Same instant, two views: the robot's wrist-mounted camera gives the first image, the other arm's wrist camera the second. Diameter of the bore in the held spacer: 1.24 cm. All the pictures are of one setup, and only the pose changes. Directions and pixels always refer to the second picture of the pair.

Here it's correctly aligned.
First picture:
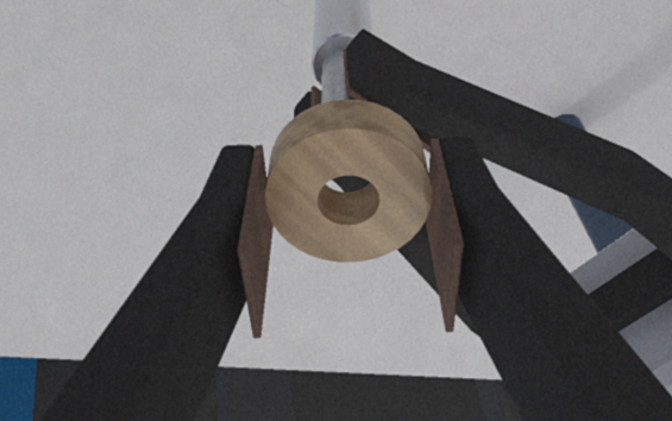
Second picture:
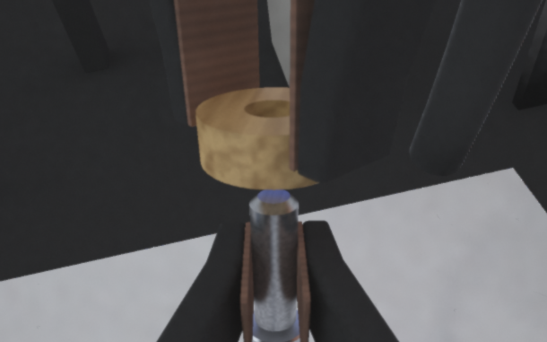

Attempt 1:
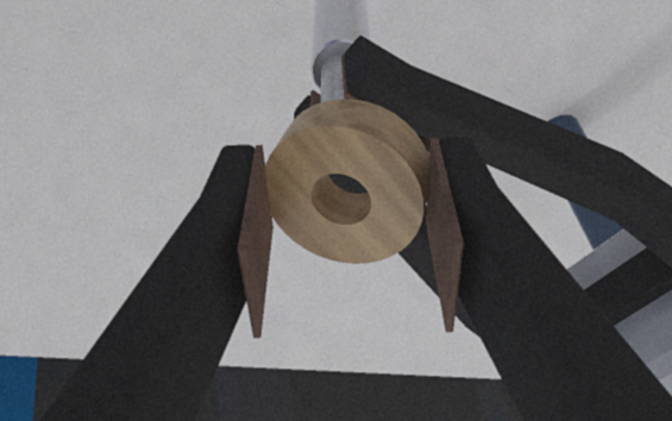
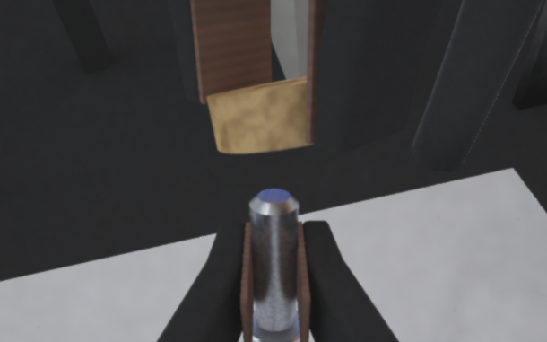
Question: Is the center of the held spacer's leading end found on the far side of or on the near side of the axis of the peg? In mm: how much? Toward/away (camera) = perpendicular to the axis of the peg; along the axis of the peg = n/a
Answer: Far side, 0.8 mm
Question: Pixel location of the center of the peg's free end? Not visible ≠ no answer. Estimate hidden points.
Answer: (273, 195)
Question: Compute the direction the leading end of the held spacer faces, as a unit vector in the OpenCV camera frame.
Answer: [0.16, 0.91, 0.37]

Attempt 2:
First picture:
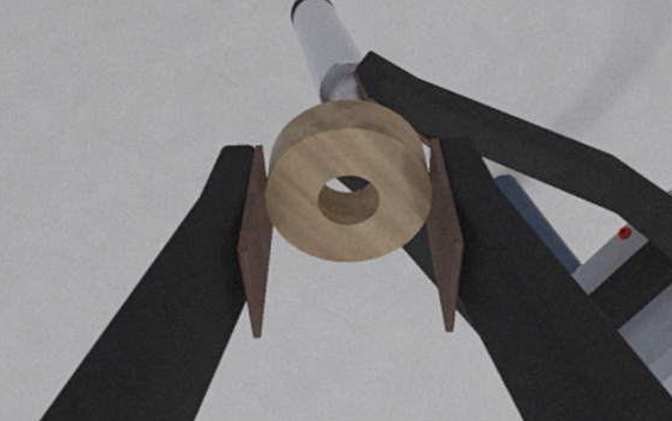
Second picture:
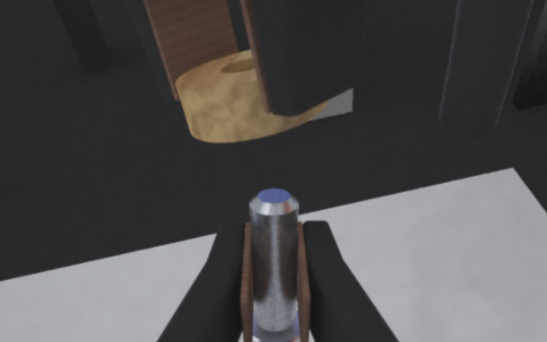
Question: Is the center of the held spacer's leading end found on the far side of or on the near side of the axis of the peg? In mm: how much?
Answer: Far side, 8.9 mm
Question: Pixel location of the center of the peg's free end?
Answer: (273, 195)
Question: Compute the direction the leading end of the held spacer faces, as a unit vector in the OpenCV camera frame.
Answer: [0.21, 0.81, 0.55]

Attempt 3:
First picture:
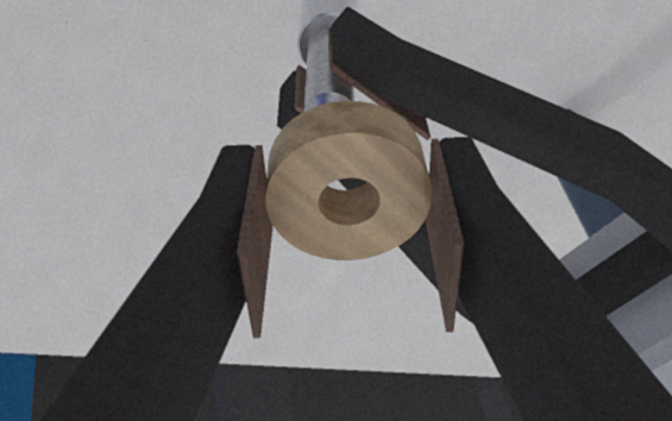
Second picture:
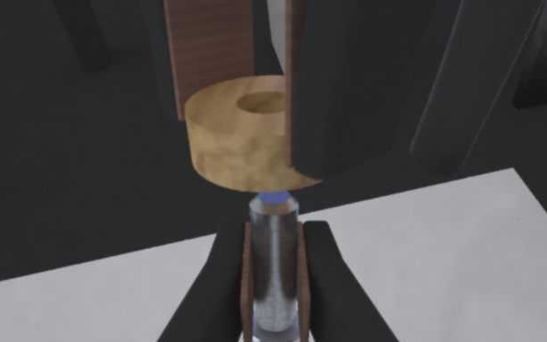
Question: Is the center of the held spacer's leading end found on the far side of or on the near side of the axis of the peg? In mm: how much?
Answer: Near side, 5.2 mm
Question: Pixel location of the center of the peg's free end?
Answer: (273, 195)
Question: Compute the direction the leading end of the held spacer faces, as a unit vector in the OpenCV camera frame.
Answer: [0.03, 0.78, 0.62]
